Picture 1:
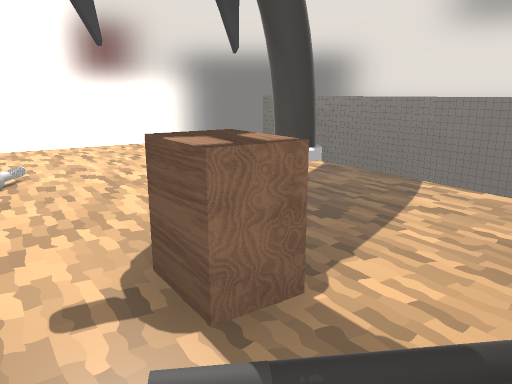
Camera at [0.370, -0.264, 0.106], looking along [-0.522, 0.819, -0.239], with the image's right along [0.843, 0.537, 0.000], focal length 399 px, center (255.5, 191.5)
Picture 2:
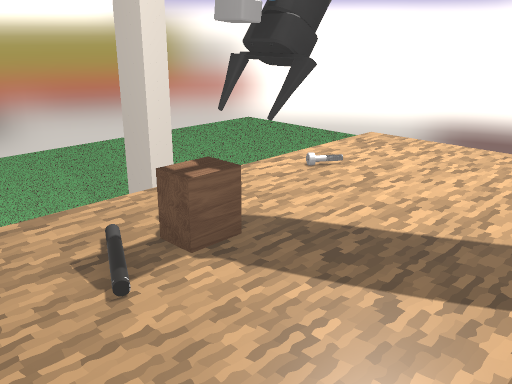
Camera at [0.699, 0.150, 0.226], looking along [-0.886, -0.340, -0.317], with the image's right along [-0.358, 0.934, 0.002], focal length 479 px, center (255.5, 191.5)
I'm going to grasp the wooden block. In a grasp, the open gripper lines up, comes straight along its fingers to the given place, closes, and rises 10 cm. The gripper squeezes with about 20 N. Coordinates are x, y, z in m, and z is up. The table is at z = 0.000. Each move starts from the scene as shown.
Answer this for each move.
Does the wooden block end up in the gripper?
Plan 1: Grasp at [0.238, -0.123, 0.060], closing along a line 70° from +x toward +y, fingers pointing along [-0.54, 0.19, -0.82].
No
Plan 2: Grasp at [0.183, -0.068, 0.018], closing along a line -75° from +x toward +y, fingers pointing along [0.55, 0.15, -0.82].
No
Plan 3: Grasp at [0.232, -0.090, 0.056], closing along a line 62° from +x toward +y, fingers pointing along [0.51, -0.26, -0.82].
Yes
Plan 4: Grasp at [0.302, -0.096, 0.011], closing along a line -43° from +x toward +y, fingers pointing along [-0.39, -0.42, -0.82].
No
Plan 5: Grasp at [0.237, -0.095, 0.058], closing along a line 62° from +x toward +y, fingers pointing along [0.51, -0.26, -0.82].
Yes
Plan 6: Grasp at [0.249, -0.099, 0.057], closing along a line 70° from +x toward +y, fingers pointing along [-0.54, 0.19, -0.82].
Yes
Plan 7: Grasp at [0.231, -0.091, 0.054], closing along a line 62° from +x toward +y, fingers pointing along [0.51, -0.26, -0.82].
Yes
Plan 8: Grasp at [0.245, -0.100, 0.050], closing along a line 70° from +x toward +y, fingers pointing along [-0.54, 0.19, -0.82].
Yes
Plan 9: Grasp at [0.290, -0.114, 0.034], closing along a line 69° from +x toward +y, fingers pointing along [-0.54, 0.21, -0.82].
No
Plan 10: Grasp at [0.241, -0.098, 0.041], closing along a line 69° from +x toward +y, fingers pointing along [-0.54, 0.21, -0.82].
Yes
